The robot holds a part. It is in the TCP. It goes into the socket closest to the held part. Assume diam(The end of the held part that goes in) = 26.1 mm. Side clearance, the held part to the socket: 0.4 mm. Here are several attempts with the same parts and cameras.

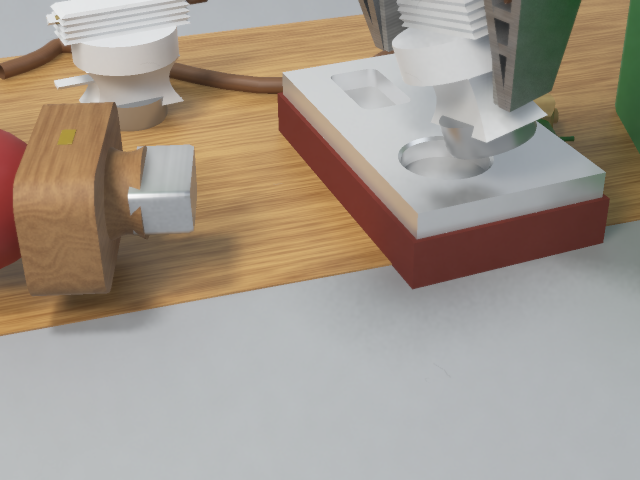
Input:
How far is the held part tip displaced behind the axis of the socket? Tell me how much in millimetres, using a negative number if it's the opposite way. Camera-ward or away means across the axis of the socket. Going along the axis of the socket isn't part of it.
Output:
-11.4

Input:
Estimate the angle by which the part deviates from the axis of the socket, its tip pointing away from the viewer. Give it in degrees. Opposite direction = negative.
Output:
-7

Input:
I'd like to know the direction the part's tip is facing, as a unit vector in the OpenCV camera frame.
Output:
[0.32, 0.88, 0.36]

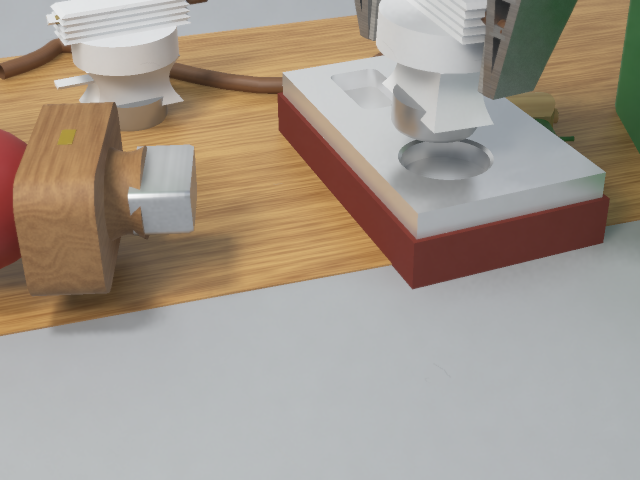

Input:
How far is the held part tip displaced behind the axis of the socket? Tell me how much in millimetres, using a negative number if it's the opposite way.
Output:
+3.4

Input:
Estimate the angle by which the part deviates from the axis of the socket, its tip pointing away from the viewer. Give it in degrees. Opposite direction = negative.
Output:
+1

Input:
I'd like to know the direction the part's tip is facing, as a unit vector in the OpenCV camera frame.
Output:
[-0.04, 0.84, 0.54]

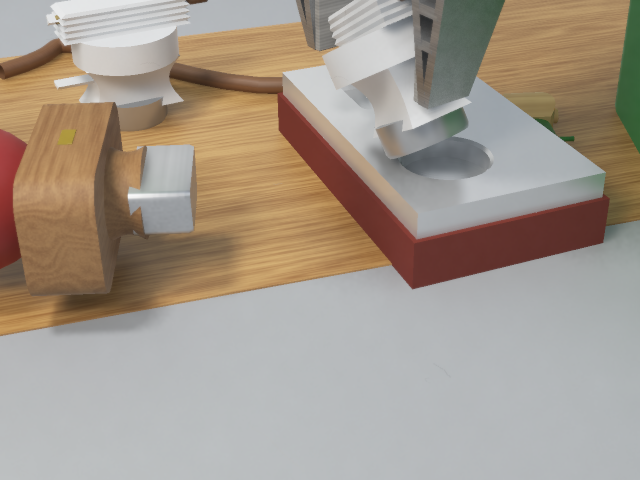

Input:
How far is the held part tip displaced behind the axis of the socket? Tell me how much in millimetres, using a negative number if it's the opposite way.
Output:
-4.3

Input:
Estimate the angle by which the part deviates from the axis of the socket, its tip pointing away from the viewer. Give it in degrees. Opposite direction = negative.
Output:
-21

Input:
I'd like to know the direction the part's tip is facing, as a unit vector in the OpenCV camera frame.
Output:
[0.39, 0.91, 0.12]

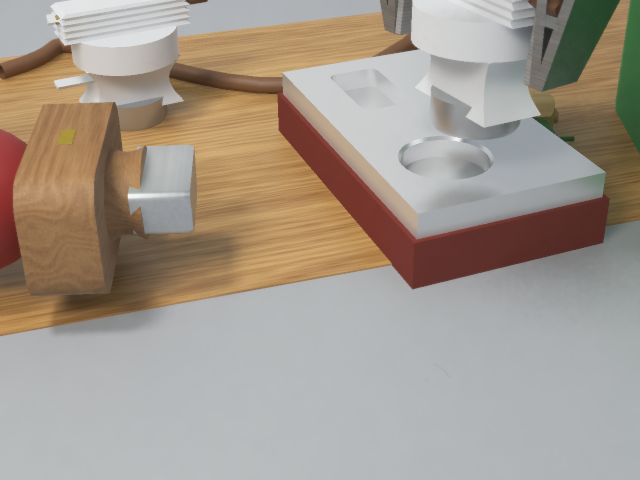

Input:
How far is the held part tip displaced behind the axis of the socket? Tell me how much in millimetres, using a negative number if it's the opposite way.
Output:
-5.4

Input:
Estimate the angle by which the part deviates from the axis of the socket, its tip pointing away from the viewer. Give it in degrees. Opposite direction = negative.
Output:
-3

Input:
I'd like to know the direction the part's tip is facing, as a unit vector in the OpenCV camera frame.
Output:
[0.01, 0.88, 0.47]

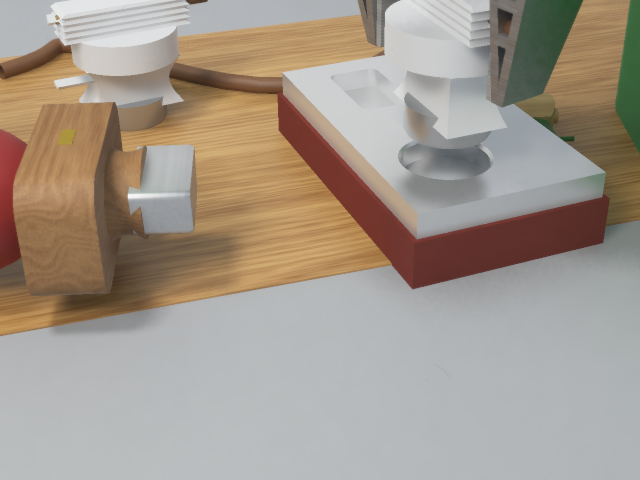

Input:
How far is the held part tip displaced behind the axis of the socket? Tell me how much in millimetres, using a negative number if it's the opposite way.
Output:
0.0

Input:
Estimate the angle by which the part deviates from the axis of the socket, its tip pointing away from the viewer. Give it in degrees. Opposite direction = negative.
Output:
0

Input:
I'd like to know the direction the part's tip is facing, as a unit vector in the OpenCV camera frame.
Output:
[0.01, 0.85, 0.52]

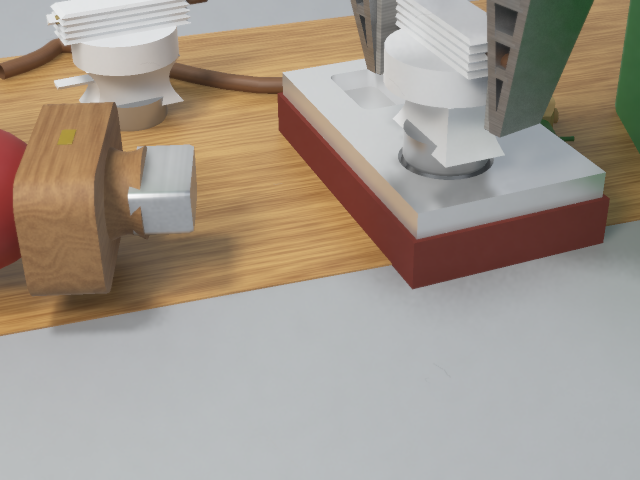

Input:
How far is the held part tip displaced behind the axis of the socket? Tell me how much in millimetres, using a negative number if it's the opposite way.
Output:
-0.1

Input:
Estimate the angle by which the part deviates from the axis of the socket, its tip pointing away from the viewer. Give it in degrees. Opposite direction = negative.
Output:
0

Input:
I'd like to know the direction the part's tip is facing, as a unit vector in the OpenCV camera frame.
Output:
[0.02, 0.85, 0.52]

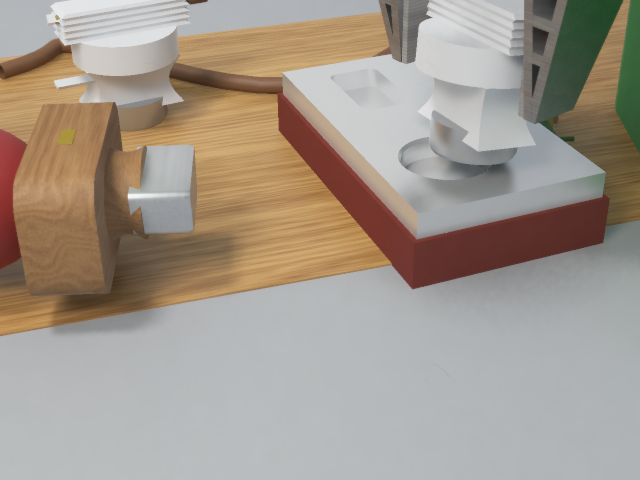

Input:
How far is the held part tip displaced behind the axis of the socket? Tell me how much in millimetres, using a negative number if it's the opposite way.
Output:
-2.6

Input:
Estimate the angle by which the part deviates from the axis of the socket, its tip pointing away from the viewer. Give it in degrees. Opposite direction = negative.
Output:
-7

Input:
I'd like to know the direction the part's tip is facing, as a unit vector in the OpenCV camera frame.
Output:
[-0.05, 0.90, 0.43]

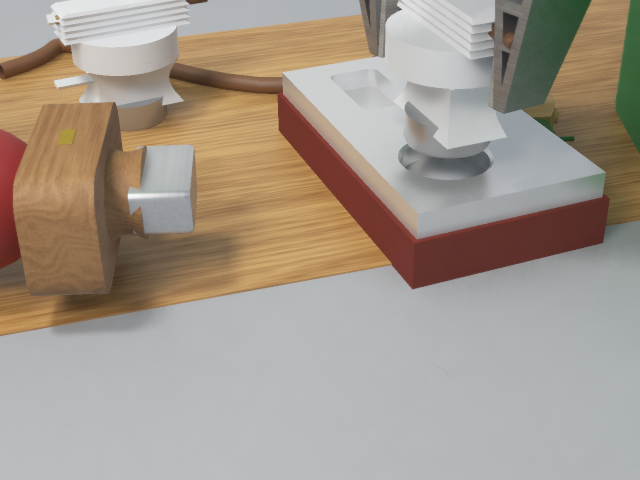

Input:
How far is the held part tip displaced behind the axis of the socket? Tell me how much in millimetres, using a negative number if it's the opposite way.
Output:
+0.3

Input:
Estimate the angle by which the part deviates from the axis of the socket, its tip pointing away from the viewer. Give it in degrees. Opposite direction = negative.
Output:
0

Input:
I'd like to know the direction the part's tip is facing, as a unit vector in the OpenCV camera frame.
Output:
[0.01, 0.85, 0.53]
